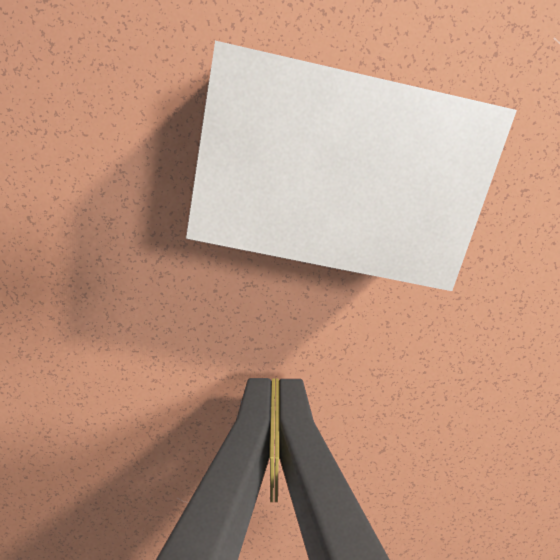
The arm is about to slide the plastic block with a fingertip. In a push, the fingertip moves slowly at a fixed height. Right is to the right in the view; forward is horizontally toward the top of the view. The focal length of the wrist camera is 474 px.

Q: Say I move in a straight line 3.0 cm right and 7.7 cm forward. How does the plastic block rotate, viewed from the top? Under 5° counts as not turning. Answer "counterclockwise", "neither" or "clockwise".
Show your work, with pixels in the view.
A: The push goes from [275, 397] to [388, 149].
In the view, it goes mostly up.
The center of mass is at [334, 167]. Projected to the push's height, it's at [331, 164].
The push's line passes right of the center of mass.
Pushing up, right of the center of mass, turns it counterclockwise.
Answer: counterclockwise
